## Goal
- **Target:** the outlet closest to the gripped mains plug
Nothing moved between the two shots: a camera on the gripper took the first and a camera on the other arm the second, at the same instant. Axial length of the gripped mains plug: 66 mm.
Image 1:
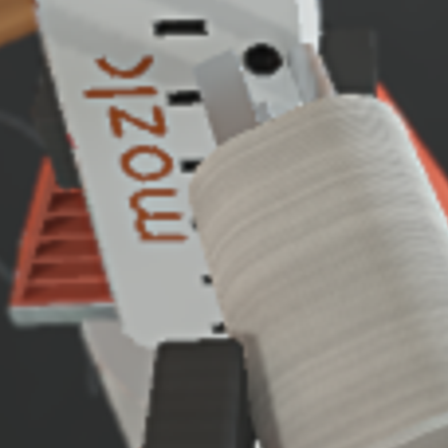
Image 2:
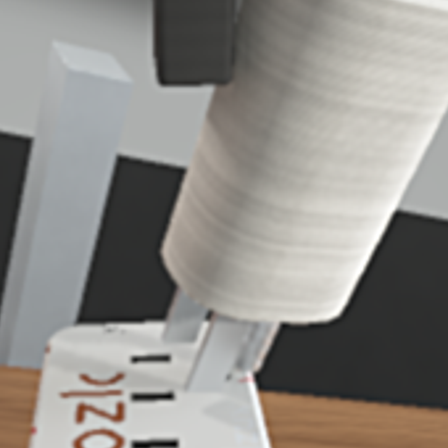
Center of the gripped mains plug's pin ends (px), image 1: (263, 70)
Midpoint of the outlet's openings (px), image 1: (221, 62)
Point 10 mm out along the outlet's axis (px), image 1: (216, 105)
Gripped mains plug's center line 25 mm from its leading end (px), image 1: (311, 201)
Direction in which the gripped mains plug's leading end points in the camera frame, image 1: [-0.32, -0.73, 0.61]
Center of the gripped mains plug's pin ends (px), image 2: (215, 365)
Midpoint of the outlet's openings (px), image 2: (180, 376)
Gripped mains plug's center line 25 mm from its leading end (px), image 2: (265, 246)
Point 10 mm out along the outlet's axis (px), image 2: (180, 326)
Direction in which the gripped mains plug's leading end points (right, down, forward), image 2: [-0.25, 0.73, 0.63]
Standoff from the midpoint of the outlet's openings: 2 mm
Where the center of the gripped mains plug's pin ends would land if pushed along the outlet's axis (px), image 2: (215, 375)
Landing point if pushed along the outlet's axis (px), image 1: (264, 61)
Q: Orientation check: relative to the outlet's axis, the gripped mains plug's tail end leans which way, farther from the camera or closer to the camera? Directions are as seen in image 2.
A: Closer
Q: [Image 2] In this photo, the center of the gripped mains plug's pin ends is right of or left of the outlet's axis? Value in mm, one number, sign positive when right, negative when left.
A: 6
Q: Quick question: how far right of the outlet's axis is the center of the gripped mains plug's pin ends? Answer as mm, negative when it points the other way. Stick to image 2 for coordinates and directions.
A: 6
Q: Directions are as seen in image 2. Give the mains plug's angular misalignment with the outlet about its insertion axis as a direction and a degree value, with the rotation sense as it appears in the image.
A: anticlockwise 18 deg
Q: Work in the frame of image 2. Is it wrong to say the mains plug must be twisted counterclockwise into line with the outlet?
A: Yes
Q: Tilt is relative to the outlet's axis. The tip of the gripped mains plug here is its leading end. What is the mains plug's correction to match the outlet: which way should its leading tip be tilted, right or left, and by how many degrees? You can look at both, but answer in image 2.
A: Right, 17 degrees
